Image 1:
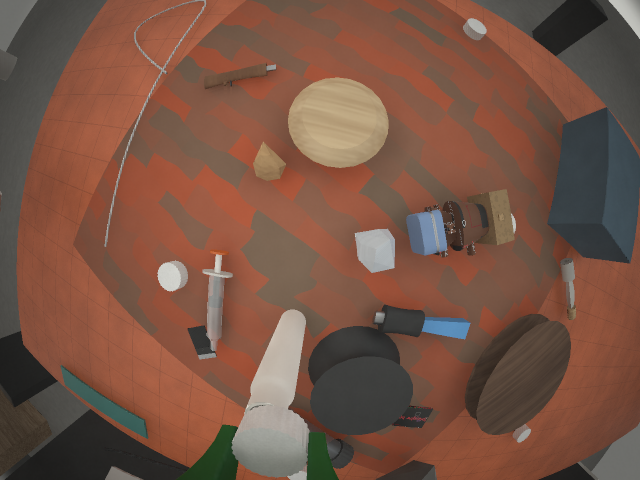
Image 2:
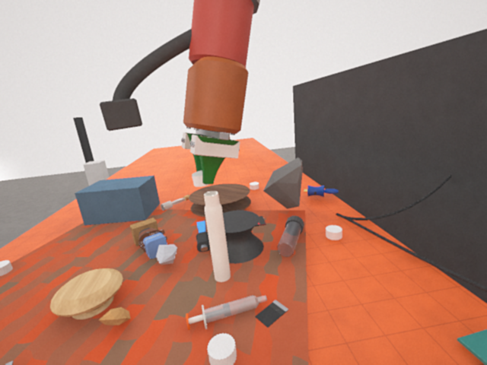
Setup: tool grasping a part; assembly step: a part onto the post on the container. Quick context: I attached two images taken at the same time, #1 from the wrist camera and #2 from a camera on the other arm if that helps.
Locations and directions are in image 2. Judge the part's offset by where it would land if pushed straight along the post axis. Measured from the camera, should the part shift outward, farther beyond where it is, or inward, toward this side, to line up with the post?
Inward
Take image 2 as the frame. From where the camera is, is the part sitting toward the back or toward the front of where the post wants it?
back
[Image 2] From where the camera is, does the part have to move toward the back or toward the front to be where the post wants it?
front
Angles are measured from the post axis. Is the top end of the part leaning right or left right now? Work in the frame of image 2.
Left
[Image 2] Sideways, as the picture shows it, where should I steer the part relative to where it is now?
Further right
